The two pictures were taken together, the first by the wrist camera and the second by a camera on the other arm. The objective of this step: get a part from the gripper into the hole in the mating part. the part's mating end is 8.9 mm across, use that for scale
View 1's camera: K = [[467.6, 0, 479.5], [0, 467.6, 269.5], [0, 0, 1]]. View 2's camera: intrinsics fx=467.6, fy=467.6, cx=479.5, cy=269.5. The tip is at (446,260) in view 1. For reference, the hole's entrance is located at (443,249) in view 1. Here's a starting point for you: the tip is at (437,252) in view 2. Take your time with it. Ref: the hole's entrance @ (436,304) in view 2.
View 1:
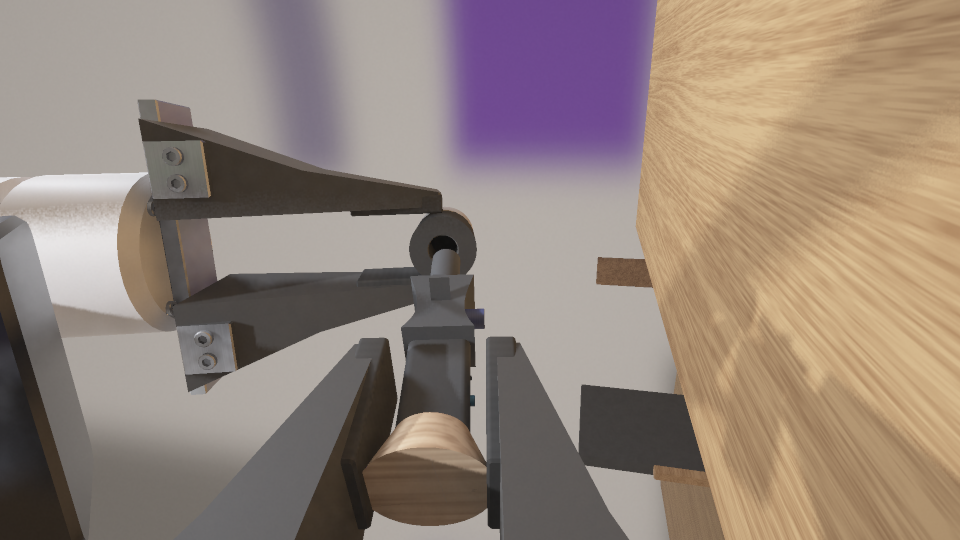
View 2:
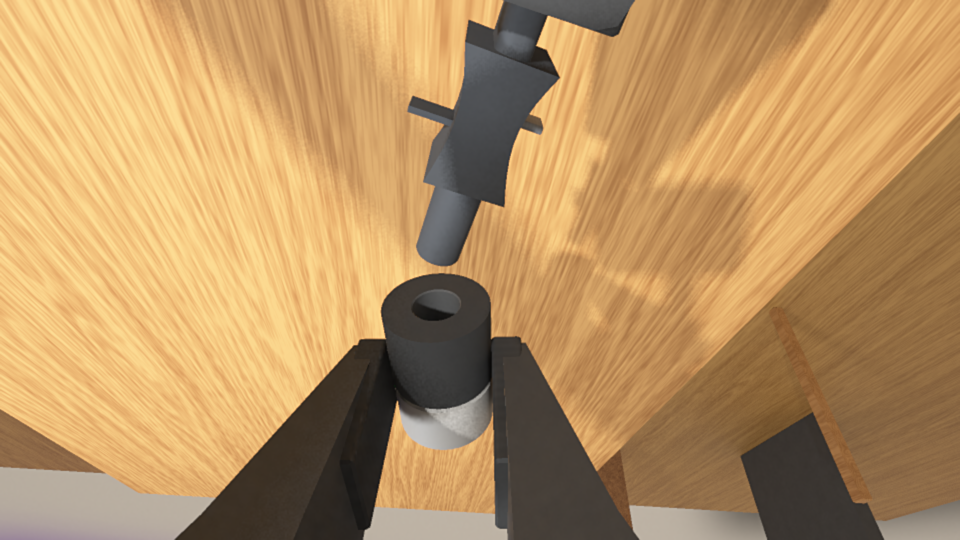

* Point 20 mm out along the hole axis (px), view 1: (441,262)
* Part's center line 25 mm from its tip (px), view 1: (442,309)
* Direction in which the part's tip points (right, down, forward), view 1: [-0.02, -0.56, 0.83]
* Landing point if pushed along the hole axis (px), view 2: (441,300)
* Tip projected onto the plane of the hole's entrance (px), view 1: (447,253)
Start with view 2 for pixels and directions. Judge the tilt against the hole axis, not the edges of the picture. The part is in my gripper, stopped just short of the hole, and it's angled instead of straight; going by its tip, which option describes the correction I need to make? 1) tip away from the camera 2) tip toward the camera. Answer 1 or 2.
2
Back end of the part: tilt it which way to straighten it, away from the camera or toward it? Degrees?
Away from the camera, 5°
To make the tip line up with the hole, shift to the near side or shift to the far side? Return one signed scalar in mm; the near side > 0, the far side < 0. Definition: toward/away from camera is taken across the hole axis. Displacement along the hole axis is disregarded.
1
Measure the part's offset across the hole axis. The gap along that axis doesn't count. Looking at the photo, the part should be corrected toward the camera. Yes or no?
Yes
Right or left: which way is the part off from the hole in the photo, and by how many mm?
Right, 1 mm
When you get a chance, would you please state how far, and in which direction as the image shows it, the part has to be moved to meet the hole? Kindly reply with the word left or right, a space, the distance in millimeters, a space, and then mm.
left 1 mm
